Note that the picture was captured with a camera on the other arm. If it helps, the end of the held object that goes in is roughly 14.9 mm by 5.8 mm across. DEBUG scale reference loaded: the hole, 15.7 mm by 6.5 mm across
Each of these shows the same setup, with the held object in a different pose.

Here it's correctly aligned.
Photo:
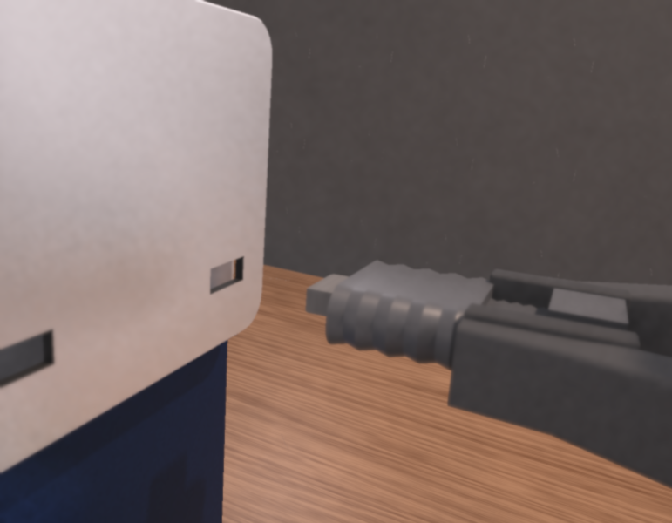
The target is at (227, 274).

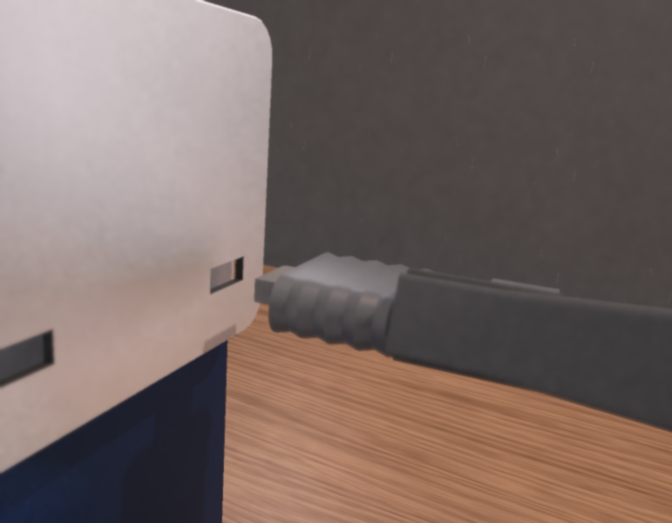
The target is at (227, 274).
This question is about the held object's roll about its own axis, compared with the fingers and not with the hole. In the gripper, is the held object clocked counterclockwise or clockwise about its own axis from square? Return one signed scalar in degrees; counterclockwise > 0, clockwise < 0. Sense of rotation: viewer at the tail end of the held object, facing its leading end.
+18

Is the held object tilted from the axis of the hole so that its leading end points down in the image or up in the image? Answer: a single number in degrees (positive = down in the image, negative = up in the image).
0

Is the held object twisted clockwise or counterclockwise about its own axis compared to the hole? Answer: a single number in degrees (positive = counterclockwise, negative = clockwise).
0

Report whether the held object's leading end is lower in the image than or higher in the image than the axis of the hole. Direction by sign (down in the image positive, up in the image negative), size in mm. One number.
+0.1

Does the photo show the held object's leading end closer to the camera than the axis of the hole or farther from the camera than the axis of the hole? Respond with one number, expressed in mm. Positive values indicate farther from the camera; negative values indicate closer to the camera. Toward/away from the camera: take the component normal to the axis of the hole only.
-0.2

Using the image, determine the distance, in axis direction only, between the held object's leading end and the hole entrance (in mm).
11.9

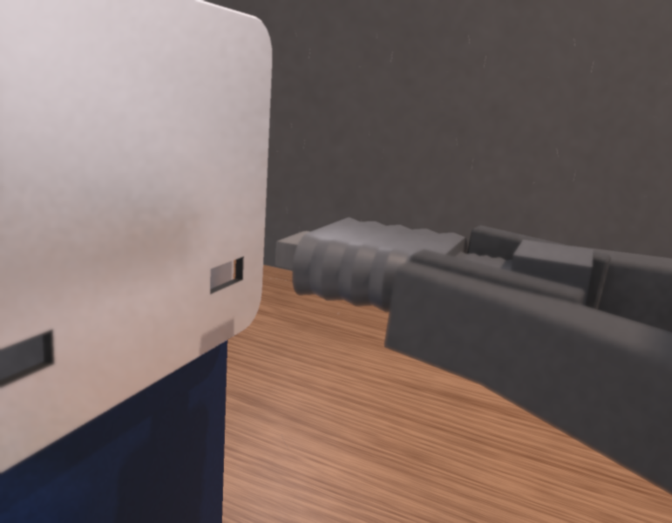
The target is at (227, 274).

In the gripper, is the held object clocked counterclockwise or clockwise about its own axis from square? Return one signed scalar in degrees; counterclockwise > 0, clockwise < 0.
0

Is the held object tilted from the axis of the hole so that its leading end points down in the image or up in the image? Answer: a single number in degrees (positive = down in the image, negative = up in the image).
0

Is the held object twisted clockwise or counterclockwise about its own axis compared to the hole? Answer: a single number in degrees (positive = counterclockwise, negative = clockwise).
0

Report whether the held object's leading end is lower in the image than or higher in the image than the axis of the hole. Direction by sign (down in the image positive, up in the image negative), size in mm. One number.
-9.3

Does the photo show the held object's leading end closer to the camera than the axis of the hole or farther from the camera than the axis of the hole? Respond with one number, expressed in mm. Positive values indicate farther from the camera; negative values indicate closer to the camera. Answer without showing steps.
-3.3

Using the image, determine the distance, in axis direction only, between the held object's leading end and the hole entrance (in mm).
17.2

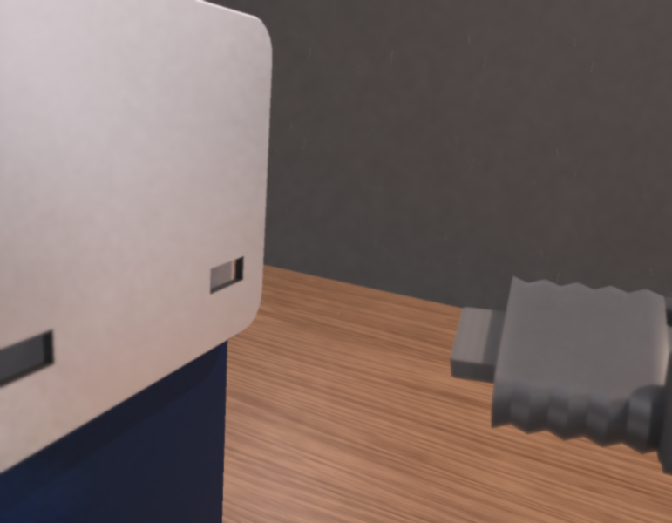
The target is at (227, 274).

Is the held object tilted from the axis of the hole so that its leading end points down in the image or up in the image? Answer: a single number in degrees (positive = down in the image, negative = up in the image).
+4

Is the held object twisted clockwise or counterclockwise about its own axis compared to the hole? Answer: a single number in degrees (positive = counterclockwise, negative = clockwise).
+29

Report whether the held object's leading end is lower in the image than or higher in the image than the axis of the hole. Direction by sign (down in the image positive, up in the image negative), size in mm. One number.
+4.8

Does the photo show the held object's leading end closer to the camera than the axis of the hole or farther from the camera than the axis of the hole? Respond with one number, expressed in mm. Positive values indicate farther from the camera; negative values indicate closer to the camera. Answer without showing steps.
-6.1

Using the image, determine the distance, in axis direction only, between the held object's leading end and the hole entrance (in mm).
60.8

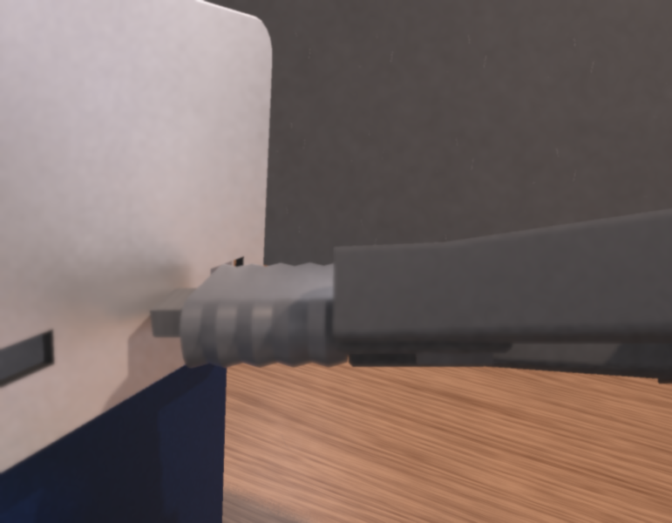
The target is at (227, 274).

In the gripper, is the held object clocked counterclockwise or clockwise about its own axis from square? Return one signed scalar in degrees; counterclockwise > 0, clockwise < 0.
+29

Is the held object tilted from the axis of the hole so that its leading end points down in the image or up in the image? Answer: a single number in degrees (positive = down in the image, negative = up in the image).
+12

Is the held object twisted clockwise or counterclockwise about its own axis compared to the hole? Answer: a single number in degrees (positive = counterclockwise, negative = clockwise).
+1

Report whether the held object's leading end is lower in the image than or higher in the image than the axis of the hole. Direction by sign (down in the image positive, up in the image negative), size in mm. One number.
+11.2

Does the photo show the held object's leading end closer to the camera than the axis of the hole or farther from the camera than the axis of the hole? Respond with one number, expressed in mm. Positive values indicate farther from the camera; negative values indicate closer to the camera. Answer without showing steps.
-26.8

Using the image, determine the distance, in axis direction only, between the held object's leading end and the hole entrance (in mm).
2.5

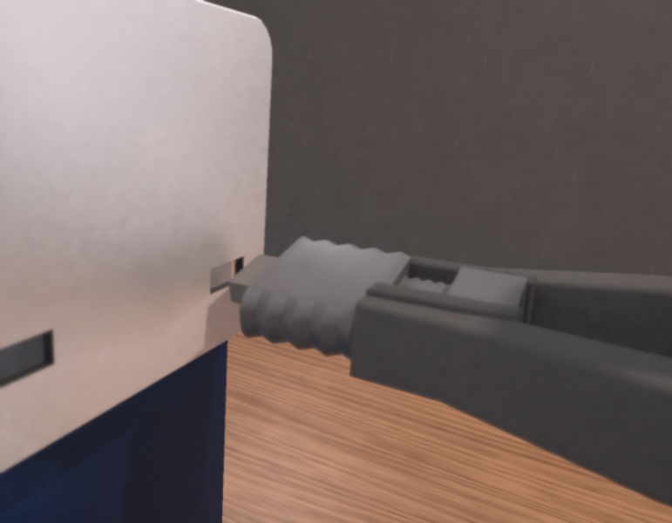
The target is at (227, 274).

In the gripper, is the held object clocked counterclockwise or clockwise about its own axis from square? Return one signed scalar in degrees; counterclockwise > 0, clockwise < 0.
+16

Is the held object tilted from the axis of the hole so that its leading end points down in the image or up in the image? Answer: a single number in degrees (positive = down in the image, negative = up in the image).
0

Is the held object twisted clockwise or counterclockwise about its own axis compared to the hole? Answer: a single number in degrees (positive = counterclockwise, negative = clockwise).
+16

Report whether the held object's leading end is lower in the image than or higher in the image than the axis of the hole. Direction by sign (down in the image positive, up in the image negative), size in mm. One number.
-0.2

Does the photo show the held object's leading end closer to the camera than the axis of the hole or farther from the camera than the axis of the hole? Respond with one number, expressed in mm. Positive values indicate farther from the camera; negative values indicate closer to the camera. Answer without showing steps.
+0.2

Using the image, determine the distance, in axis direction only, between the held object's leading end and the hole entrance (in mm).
4.9
